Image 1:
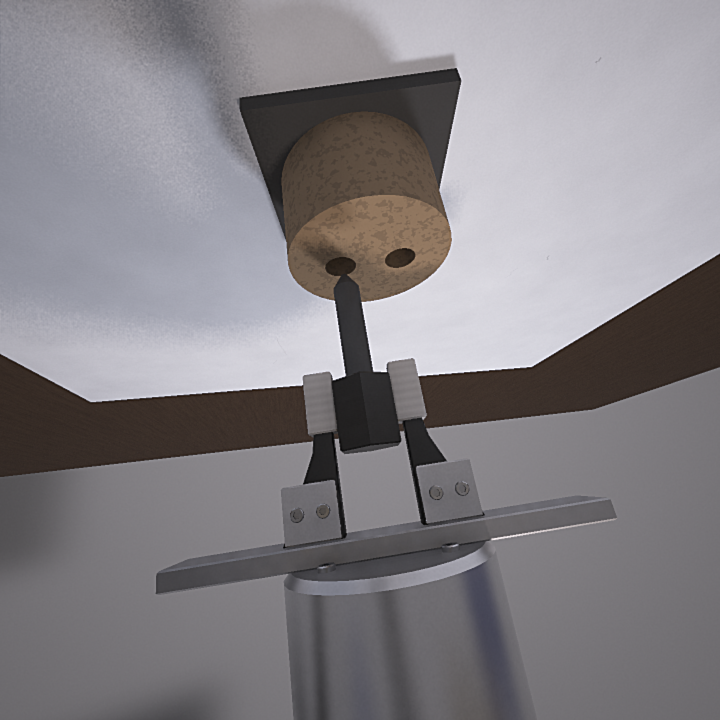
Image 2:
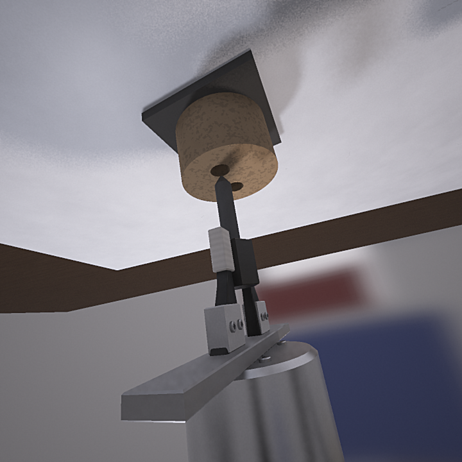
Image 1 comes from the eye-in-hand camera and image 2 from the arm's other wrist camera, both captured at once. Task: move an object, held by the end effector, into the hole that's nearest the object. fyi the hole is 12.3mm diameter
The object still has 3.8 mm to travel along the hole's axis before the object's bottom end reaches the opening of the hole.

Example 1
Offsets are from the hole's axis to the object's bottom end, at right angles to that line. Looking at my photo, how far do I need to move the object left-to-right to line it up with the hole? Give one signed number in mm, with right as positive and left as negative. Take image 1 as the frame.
-1 mm
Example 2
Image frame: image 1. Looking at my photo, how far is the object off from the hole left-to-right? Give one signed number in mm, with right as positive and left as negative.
+1 mm
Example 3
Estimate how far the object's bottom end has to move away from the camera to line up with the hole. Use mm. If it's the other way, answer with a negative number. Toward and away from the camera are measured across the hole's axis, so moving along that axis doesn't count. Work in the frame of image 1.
0
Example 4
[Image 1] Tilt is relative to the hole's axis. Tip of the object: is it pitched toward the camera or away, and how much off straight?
Toward, 2°
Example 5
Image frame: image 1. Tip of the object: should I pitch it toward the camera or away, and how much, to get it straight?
Away, 2°
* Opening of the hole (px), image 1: [340, 266]
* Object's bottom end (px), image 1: [344, 275]
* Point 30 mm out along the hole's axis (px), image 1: [350, 335]
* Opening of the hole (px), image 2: [220, 170]
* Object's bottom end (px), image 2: [221, 176]
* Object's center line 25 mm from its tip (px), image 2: [227, 214]
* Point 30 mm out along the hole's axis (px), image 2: [229, 214]
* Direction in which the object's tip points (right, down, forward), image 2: [-0.15, -0.93, 0.32]
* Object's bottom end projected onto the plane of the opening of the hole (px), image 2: [220, 171]
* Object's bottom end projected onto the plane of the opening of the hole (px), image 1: [342, 267]
